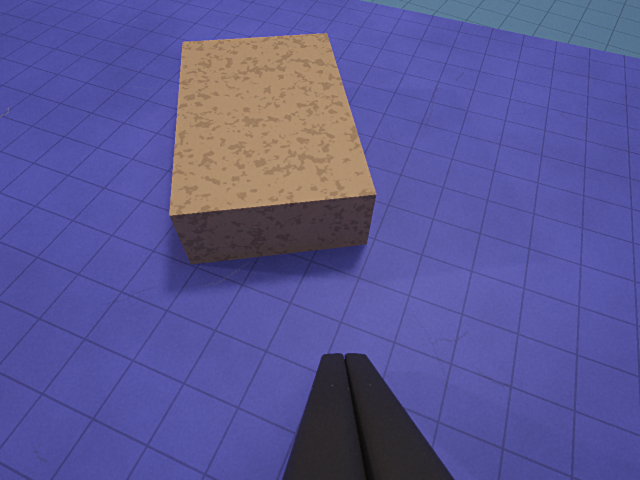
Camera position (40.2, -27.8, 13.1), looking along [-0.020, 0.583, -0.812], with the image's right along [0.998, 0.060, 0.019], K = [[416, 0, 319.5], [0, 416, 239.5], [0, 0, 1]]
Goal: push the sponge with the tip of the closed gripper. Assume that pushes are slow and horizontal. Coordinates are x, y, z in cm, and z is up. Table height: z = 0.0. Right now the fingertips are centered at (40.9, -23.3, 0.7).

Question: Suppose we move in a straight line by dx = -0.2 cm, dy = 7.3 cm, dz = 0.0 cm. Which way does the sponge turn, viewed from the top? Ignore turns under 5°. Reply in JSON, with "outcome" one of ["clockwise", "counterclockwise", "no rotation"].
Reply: {"outcome": "counterclockwise"}

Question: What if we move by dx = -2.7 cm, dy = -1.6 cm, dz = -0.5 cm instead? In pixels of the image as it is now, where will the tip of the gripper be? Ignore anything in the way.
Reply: (249, 411)

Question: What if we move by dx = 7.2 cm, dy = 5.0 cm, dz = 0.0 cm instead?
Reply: (540, 238)

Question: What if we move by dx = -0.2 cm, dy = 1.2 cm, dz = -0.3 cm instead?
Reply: (339, 326)
